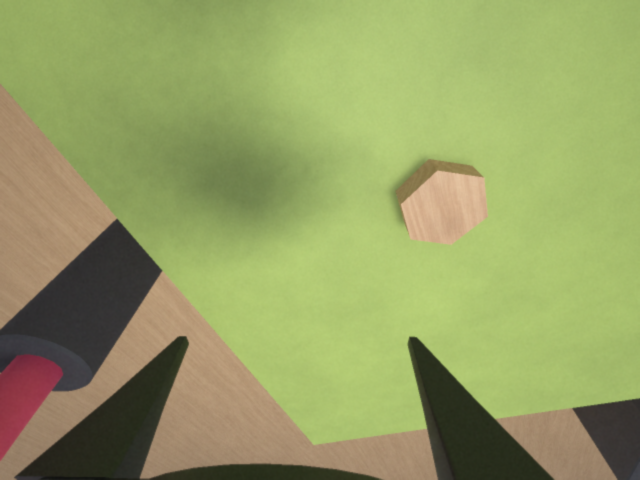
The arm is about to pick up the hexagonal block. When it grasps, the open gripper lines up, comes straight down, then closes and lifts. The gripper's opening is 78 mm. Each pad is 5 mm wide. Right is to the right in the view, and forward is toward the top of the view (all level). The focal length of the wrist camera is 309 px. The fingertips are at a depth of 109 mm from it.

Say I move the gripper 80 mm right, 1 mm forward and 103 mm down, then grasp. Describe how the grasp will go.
It's held firmly, and lifts cleanly.

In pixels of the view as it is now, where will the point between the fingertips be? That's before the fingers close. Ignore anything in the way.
(438, 200)

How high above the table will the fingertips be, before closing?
10 mm

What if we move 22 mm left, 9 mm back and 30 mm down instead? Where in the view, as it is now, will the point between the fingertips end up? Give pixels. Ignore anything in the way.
(255, 295)
